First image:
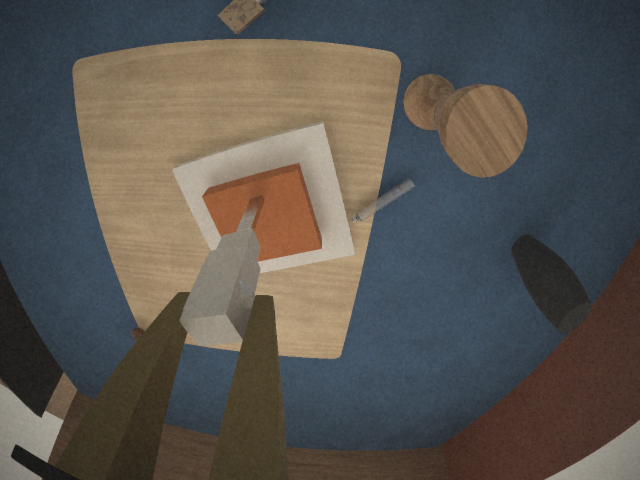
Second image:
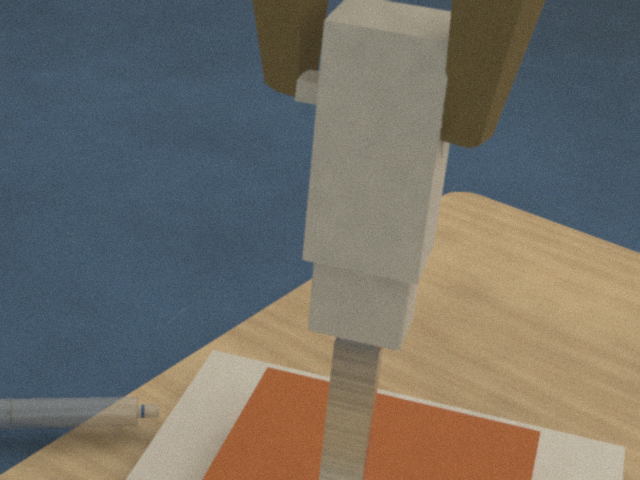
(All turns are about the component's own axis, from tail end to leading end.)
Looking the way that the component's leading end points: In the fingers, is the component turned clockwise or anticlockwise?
Anticlockwise
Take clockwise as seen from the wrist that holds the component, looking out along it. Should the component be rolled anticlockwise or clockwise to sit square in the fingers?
Clockwise
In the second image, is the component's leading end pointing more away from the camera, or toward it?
Away
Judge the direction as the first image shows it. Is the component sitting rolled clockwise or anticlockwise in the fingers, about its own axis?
Anticlockwise
